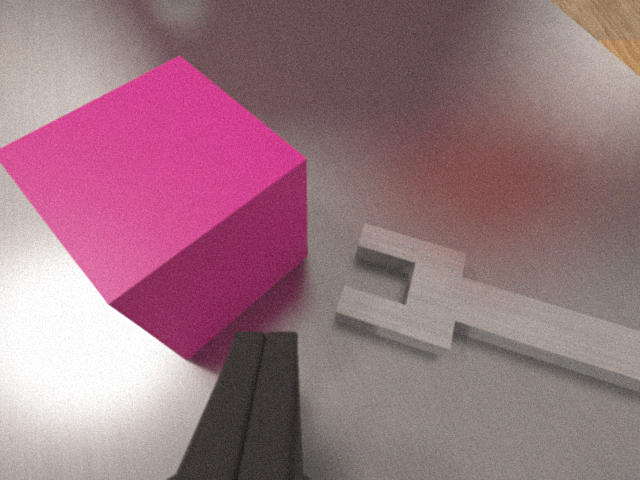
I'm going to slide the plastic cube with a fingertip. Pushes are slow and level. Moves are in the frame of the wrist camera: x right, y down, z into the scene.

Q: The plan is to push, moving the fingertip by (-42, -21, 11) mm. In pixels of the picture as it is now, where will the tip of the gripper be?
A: (112, 264)

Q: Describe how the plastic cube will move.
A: It slides, and turns clockwise by about 20° (seen from above).

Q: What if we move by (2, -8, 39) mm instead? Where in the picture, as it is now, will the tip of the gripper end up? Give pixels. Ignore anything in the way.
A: (289, 298)

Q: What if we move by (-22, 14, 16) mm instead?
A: (197, 391)
